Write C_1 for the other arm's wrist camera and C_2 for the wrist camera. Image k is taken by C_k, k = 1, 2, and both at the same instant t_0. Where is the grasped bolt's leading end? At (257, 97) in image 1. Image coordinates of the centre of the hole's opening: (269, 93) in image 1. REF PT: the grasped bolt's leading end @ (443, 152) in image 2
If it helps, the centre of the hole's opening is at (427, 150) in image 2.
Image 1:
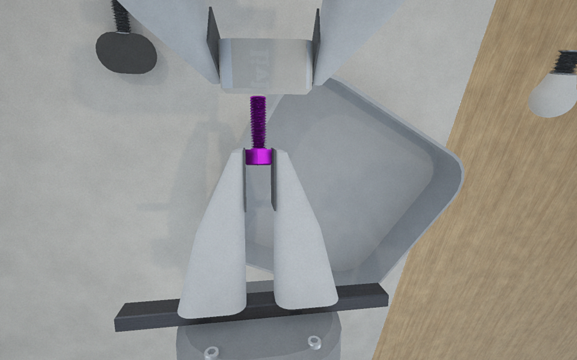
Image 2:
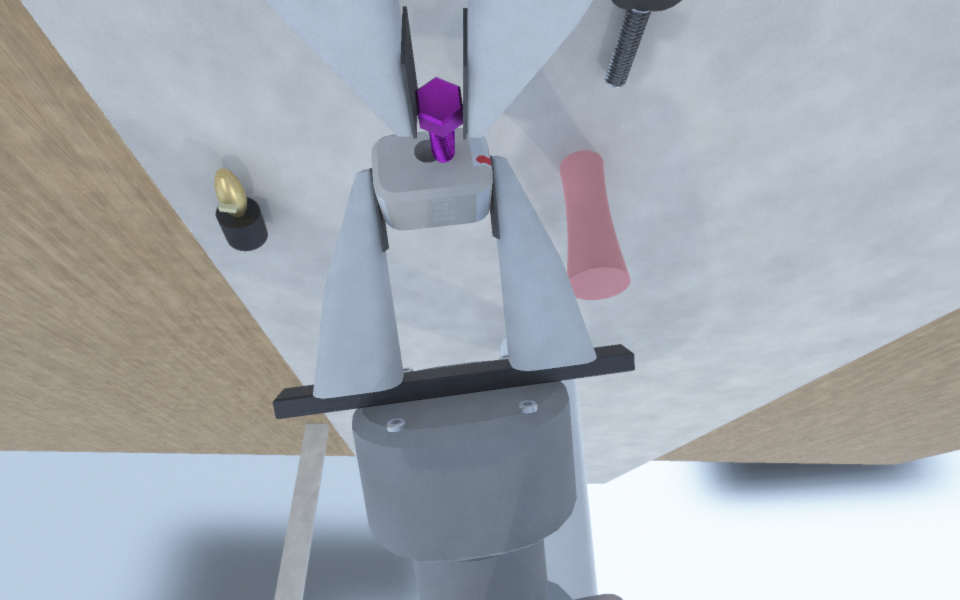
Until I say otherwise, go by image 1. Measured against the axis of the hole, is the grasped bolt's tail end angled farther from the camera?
no
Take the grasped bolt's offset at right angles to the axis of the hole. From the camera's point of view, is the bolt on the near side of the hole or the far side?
The near side.
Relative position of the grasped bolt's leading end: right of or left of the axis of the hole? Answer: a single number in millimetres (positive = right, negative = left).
-4.0
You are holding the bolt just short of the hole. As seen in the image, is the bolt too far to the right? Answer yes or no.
No
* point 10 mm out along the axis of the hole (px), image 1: (269, 121)
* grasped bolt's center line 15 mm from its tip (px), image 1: (258, 139)
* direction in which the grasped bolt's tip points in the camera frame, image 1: [-0.01, -1.00, -0.08]
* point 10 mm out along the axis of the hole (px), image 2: (424, 123)
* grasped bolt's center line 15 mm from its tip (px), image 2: (440, 122)
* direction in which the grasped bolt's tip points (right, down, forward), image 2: [-0.04, 0.13, 0.99]
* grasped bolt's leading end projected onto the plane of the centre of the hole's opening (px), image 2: (443, 155)
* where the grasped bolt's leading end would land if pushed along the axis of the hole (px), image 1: (257, 93)
